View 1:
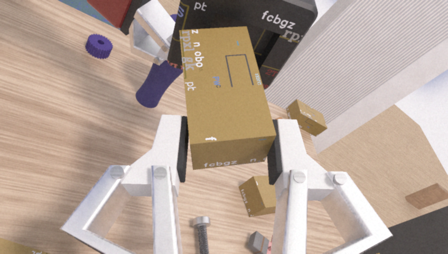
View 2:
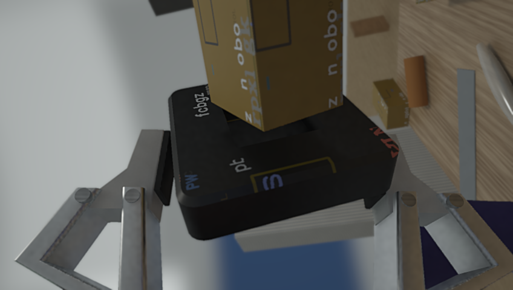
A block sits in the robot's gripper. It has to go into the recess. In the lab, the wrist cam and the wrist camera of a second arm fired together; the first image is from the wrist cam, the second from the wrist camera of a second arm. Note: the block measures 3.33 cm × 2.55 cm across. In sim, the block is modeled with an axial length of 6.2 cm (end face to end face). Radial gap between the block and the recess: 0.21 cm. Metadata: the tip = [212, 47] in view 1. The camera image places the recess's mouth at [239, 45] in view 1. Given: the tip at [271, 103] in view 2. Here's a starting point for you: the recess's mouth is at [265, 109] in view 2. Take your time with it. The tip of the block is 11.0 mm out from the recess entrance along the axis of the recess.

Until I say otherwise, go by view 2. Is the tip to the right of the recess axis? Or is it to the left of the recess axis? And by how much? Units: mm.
2 mm right
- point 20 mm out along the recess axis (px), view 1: [238, 69]
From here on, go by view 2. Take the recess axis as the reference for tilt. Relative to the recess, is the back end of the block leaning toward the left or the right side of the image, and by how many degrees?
Toward the left side, 1.8 degrees
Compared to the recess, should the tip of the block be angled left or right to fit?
Left.
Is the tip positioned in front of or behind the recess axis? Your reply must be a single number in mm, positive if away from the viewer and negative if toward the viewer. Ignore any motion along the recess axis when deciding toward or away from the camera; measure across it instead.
-16
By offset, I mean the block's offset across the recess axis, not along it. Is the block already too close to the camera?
Yes
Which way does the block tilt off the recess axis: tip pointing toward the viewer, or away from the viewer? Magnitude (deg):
11.1° toward
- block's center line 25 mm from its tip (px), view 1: [219, 84]
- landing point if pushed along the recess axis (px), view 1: [214, 34]
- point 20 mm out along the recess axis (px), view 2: [261, 56]
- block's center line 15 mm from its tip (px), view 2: [266, 52]
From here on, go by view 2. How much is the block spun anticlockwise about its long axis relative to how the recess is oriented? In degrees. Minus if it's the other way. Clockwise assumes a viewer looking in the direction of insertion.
16.2
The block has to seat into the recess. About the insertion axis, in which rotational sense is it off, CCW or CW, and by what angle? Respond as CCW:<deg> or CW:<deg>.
CCW:16.2
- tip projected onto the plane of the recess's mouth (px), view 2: [273, 133]
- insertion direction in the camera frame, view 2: [0.08, 0.80, 0.60]
